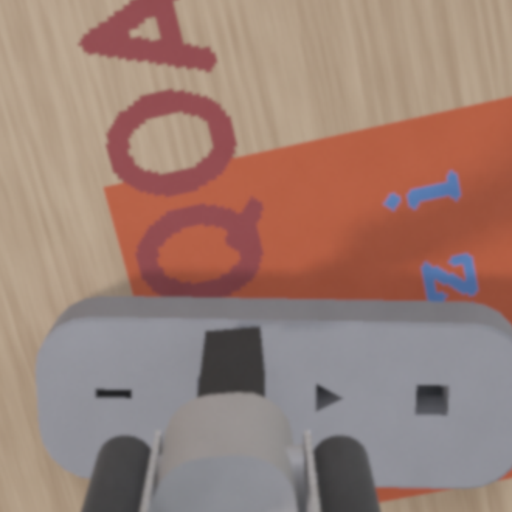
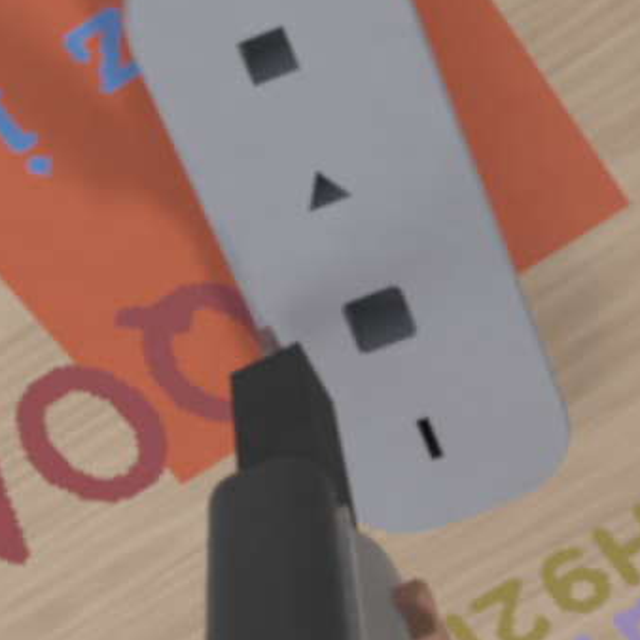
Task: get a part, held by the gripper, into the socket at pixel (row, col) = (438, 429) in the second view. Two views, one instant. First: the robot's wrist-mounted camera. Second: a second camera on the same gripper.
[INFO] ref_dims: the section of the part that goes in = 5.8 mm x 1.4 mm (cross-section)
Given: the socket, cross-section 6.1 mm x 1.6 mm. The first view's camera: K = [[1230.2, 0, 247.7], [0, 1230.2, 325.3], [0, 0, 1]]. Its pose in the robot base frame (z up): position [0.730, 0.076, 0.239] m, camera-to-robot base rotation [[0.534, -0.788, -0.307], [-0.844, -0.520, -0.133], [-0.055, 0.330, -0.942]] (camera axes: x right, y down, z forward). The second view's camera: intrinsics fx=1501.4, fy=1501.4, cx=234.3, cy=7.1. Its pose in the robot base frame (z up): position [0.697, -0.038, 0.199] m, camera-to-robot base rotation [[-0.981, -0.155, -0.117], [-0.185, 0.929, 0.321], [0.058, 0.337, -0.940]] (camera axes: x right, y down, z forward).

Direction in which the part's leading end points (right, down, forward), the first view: [0.01, -0.33, 0.94]
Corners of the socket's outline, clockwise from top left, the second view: [414, 420], [427, 416], [444, 456], [431, 460]
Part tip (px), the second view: [275, 346]
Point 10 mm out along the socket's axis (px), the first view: [103, 417]
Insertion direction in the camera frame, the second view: [-0.06, -0.34, 0.94]
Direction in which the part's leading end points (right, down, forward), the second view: [-0.05, -0.30, 0.95]
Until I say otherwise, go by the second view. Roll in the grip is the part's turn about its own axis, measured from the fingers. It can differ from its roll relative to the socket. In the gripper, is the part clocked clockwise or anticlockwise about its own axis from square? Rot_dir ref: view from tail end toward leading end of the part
Anticlockwise
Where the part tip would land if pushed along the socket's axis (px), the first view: [237, 329]
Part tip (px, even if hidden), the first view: [236, 334]
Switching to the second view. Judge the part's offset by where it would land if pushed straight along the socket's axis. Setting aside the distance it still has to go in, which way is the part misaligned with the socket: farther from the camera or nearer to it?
Nearer
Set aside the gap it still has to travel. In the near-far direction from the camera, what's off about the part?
It's too near the camera.
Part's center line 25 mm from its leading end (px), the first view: [233, 395]
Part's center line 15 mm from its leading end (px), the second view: [286, 422]
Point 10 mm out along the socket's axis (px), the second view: [446, 493]
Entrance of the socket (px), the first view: [113, 393]
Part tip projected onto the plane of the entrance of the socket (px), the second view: [273, 333]
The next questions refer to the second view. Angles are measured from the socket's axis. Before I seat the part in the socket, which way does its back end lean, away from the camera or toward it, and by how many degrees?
Toward the camera, by 3 degrees.
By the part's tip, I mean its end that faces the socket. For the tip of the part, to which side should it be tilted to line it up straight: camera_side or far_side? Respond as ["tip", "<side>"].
["tip", "camera_side"]
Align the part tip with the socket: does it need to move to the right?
Yes
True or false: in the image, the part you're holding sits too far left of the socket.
True
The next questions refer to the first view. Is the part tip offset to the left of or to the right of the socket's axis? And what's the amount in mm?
16.2 mm right
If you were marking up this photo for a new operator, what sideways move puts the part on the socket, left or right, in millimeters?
Left, 16.2 mm
